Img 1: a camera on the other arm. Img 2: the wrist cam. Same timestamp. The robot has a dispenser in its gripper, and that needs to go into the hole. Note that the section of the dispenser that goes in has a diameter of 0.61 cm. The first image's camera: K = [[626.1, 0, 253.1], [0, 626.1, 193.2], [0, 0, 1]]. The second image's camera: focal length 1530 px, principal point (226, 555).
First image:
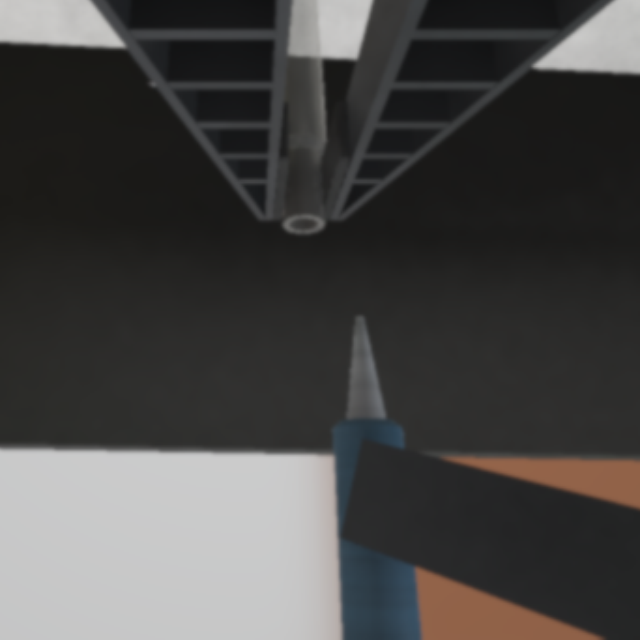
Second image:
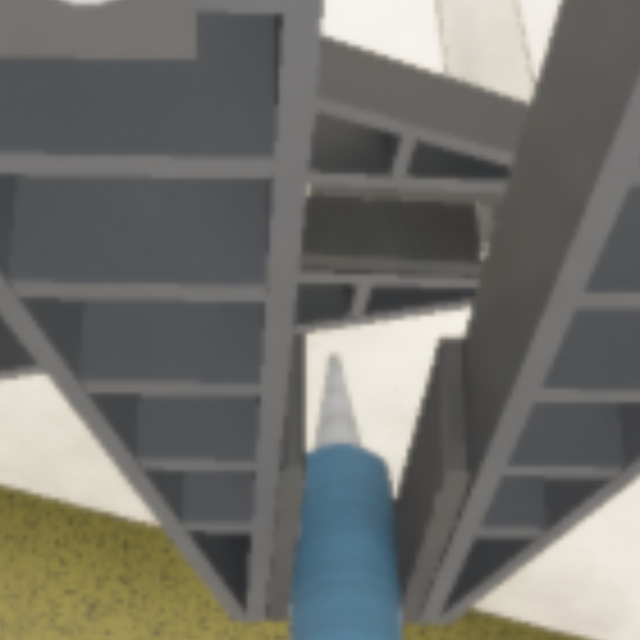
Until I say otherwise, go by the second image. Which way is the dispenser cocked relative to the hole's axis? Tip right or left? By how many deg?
0 degrees
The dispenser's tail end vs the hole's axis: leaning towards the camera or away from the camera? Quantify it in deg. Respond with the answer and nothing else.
1 degree away
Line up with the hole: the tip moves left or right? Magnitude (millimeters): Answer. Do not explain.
23 mm right
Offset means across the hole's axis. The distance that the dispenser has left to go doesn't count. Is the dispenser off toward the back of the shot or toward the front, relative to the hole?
Toward the front
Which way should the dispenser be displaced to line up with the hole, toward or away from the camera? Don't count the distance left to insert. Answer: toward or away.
away
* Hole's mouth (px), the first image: (303, 224)
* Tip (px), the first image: (359, 317)
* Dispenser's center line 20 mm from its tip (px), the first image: (368, 445)
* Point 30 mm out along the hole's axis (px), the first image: (309, 357)
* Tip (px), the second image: (334, 356)
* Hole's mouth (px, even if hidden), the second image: (520, 255)
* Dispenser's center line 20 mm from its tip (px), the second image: (340, 496)
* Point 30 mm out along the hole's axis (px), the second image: (550, 426)
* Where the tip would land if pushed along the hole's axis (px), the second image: (325, 186)
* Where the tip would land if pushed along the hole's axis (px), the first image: (346, 164)
